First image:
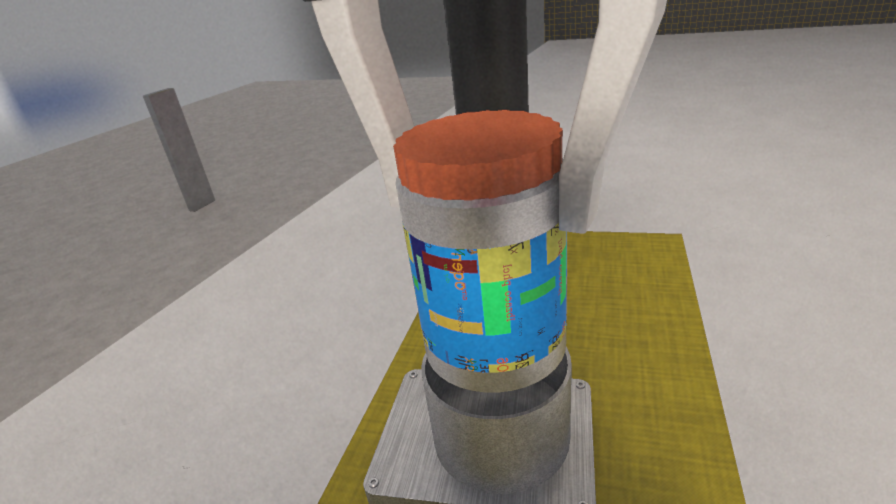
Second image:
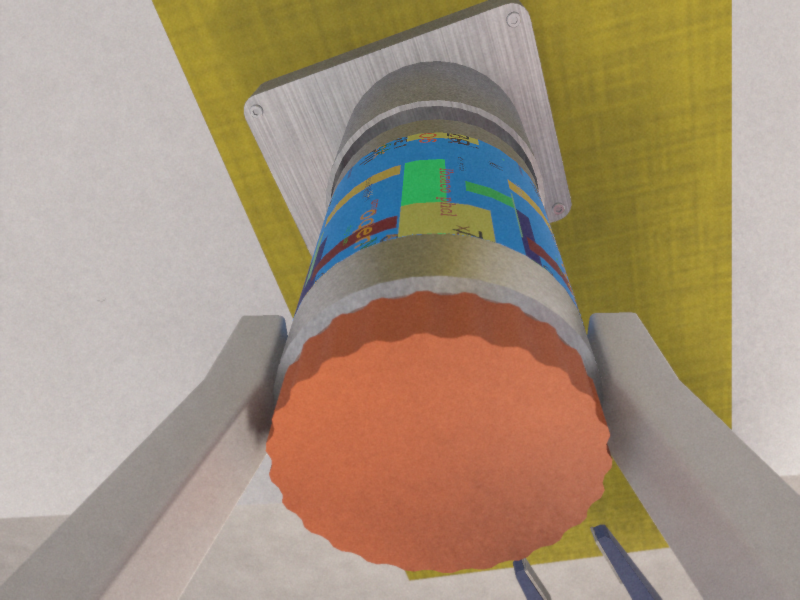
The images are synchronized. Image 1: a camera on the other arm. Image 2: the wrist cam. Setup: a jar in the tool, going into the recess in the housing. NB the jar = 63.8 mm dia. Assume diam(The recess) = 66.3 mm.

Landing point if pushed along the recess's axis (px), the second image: (434, 207)
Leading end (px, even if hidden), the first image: (495, 344)
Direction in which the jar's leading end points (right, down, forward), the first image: [0.11, 0.85, 0.51]
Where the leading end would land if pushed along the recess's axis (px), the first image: (496, 359)
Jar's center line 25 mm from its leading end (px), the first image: (491, 300)
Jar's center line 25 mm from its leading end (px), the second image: (435, 261)
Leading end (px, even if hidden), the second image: (434, 220)
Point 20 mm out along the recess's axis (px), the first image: (492, 327)
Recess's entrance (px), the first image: (495, 361)
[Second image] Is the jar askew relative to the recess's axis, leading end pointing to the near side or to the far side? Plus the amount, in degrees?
1° to the near side
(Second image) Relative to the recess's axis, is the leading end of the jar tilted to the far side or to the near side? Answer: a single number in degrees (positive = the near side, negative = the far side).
1
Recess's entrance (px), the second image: (434, 210)
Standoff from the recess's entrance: 9.6 mm
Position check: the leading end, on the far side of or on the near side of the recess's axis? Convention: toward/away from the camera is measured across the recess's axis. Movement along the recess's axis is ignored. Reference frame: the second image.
Near side
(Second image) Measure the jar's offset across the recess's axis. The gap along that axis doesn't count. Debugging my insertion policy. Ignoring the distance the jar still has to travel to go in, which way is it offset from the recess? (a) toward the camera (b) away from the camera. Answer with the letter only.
a
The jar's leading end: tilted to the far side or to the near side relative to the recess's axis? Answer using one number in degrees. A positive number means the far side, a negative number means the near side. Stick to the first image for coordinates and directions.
1
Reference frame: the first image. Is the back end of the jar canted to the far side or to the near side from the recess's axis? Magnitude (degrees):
1° to the near side
